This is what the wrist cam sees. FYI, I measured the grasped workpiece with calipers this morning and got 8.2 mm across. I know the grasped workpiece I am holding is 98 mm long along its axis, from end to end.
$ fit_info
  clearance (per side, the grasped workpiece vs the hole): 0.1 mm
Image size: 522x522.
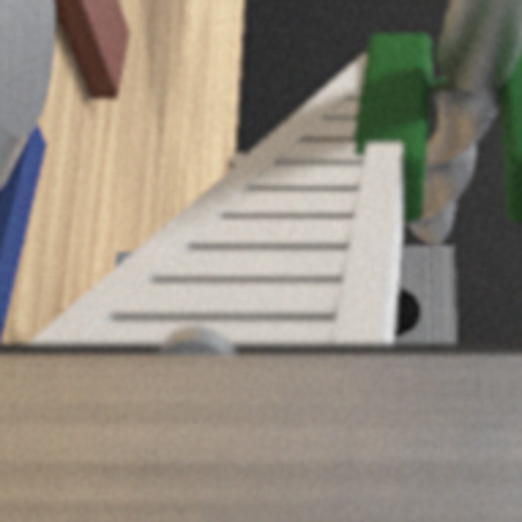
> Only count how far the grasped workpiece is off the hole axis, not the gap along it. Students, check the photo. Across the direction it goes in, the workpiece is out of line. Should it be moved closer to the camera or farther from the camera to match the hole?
Closer
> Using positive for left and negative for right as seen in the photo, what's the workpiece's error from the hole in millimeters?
-3.0 mm
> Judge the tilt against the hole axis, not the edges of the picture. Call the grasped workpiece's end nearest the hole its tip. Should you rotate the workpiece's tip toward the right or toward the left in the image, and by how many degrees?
Toward the right, 4.2°
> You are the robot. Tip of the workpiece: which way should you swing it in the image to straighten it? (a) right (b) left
a
